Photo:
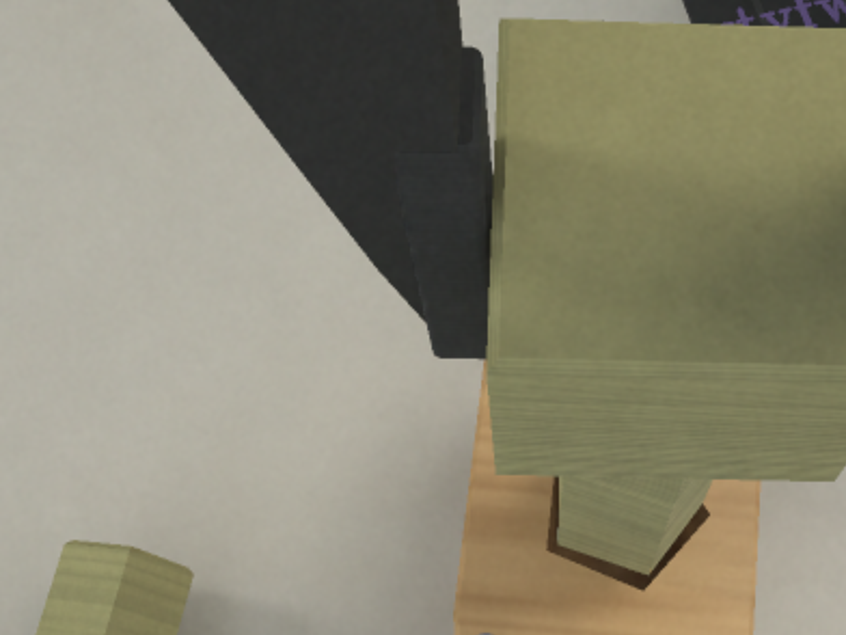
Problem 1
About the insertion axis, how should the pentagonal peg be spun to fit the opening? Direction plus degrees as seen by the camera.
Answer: CW 4°
